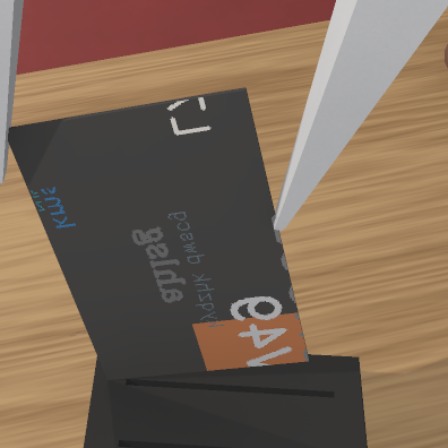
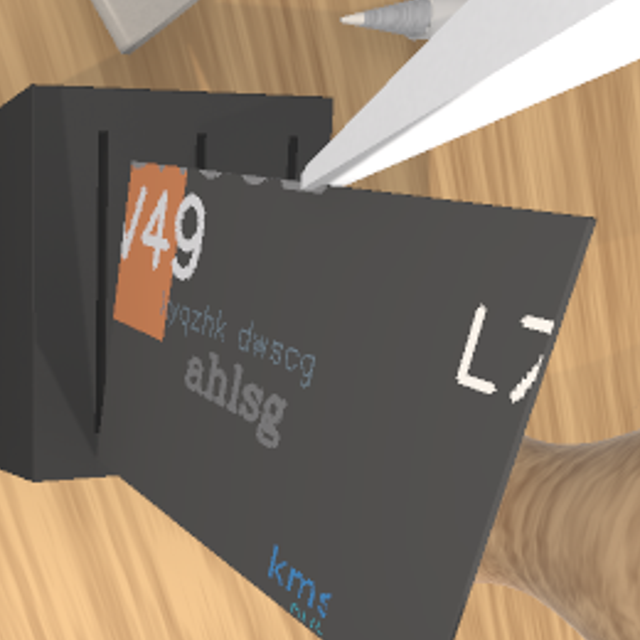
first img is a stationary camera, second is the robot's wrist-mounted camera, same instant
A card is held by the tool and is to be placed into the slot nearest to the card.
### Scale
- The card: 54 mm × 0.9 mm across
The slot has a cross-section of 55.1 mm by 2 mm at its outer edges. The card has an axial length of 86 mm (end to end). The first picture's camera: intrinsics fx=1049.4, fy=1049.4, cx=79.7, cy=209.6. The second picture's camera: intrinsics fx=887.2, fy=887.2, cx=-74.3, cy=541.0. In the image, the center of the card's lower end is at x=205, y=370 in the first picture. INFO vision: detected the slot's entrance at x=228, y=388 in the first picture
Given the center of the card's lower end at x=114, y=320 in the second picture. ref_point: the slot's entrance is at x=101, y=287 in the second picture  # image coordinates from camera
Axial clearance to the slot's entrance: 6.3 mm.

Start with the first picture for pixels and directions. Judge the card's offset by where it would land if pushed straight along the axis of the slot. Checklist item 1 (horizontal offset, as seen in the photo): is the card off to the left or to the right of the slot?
Left

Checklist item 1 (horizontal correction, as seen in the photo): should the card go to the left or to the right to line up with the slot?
Right

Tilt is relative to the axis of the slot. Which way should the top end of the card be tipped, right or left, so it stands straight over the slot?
It should be tipped right.

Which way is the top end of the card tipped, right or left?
It's tipped left.

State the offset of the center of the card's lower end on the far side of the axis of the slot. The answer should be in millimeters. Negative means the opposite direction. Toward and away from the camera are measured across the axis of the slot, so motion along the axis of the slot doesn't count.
0

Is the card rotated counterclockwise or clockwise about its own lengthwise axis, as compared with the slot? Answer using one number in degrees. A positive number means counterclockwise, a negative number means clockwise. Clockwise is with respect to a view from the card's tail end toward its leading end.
0

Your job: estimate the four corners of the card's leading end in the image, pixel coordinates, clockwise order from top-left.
x=112, y=377, x=303, y=359, x=303, y=362, x=112, y=380

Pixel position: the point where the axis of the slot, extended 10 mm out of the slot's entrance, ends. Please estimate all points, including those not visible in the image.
x=230, y=363

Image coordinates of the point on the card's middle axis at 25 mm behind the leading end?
x=184, y=305

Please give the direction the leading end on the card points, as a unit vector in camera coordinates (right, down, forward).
[0.28, 0.74, 0.60]

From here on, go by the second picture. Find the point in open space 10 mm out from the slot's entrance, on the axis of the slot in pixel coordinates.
x=127, y=283

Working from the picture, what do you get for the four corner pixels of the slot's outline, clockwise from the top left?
x=98, y=132, x=108, y=132, x=104, y=430, x=95, y=431

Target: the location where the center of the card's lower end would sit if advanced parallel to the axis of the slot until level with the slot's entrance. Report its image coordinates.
x=99, y=321

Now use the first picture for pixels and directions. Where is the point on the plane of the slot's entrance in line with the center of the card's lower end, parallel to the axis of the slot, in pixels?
x=205, y=385

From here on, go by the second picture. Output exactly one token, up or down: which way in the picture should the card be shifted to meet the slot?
up

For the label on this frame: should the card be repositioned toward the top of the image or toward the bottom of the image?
Top
